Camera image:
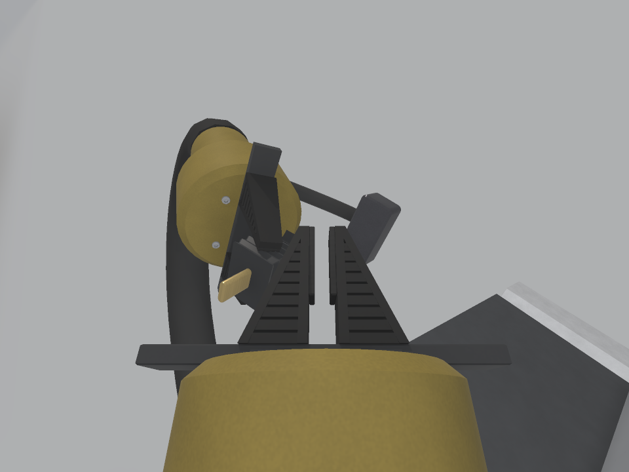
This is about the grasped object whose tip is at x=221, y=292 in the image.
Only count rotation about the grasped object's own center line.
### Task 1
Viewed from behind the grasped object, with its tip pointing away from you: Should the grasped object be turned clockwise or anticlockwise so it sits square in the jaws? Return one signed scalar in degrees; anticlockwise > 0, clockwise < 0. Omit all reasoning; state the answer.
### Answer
+4
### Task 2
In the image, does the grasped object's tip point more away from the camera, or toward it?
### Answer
toward
